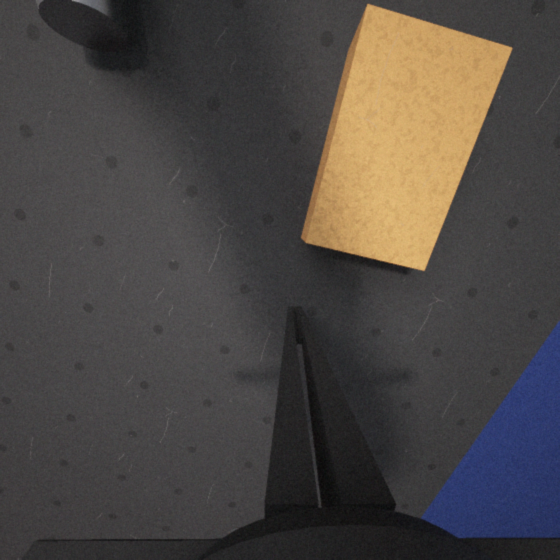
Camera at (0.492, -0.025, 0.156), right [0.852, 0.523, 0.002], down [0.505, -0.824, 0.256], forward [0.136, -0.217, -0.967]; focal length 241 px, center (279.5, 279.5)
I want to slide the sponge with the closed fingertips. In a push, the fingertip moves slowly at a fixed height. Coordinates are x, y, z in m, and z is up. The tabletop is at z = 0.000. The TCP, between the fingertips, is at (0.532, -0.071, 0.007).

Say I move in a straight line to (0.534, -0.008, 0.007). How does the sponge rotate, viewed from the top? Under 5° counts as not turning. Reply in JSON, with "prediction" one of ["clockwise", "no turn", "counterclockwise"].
{"prediction": "no turn"}

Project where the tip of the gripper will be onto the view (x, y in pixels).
(351, 228)
